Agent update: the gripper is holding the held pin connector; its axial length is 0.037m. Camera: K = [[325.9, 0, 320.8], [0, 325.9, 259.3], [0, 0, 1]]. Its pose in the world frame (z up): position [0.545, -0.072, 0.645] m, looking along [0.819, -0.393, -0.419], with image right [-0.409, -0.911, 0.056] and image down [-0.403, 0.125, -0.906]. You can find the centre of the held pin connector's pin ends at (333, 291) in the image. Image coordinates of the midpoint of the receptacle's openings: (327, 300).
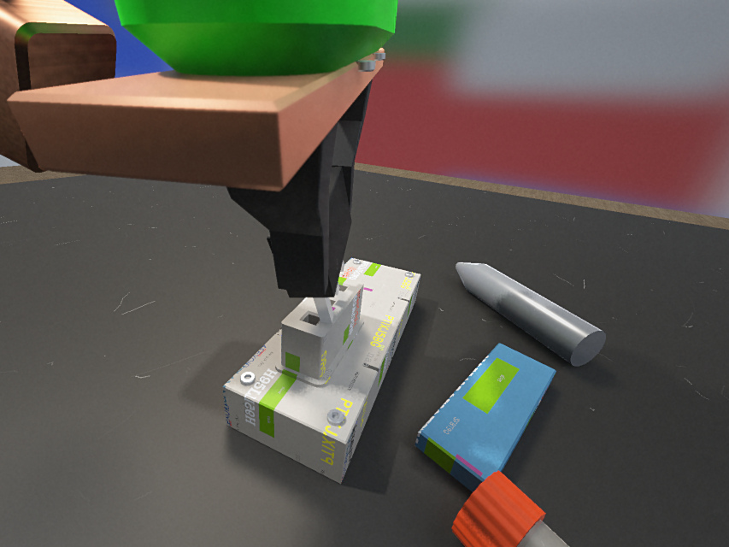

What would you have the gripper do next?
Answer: Tilt the held pin connector's upper end 14° right and 15° to the far side, pivoting on its leading end. Roll it 13° clockwise, as seen from its upper end. Move the held pin connector 2 mm left and 1 mm to the far side. Then push it straight in.

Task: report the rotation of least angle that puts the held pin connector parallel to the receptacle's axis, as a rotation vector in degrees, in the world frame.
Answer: [19, 6, 0]

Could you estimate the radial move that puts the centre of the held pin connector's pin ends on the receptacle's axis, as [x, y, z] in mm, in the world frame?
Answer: [1.6, 1.4, 0.0]

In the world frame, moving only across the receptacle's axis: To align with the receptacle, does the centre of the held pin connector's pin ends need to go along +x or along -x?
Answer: +x

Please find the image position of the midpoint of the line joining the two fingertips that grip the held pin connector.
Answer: (321, 242)

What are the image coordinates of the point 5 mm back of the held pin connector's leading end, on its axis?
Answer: (331, 281)

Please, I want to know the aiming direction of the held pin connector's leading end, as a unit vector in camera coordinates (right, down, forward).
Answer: [0.21, 0.77, 0.60]

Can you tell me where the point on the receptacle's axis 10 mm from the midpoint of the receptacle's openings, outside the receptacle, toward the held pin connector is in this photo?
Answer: (329, 275)

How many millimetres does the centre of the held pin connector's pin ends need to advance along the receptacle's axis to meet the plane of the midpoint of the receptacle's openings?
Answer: 4 mm

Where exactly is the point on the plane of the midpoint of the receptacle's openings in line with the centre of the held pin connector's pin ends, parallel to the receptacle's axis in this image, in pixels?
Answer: (332, 302)

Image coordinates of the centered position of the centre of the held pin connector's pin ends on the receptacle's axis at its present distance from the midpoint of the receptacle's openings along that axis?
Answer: (328, 290)
